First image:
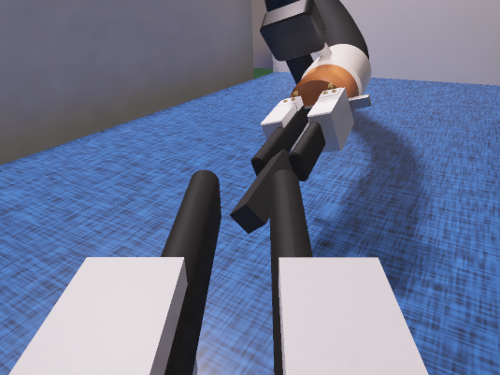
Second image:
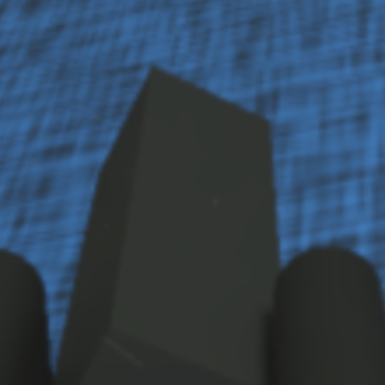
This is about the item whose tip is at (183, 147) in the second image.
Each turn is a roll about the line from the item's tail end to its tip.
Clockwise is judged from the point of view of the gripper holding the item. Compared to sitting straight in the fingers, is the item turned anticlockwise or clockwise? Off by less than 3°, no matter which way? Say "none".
Clockwise
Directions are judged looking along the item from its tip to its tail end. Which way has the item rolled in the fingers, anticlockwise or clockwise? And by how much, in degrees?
27° anticlockwise
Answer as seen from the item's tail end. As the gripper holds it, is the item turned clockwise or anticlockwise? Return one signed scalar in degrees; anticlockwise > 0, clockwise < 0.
-27
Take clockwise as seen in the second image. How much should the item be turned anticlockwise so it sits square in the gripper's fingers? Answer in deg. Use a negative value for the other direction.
27
